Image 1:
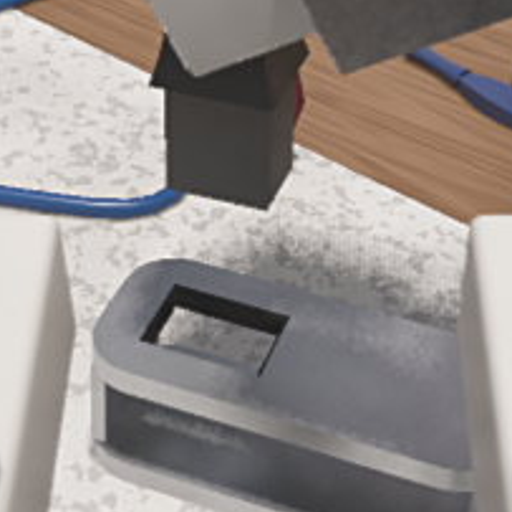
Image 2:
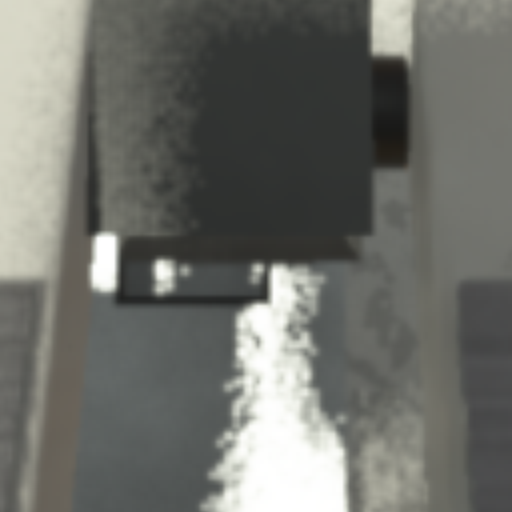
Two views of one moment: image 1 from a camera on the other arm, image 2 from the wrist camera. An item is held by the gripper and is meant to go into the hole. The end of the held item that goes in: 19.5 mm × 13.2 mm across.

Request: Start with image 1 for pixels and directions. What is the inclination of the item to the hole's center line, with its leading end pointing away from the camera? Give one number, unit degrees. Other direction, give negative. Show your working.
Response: If it were straight, the item would be seen about 54° from end-on
It's seen about 55° from end-on
Its top leans 55 - 54 = 1° farther from the camera, so its leading end points closer to the camera
Answer: -1
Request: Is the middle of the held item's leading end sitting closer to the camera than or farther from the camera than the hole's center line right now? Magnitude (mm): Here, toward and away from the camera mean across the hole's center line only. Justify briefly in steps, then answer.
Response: Leading end at (229, 181), hole at (215, 328)
Gap along the axis ≈ 29.3 mm
Pushed straight in, it lands at (220, 305)
Its miss has a component of 23.5 px farther from the camera
Scale that way ≈ 3.53 px/mm
Offset = 23.5 / 3.53 = 6.7 mm
Answer: farther, 6.7 mm
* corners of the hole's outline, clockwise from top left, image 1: (177, 287), (284, 318), (256, 371), (145, 338)
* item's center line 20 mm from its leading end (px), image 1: (230, 86)
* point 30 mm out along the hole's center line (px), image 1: (224, 200)
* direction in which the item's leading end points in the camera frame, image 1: [-0.03, 0.83, 0.55]
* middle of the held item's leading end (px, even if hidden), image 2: (246, 164)
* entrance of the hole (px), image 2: (193, 196)
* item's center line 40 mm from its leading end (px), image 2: (232, 98)
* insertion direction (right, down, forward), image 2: [0.00, 0.23, 0.97]
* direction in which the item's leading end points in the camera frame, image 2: [0.00, 0.28, 0.96]
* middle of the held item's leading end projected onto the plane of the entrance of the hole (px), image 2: (251, 183)
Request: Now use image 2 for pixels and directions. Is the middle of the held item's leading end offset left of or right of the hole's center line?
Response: right
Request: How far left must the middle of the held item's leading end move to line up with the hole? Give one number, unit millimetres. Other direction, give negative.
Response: 6.5
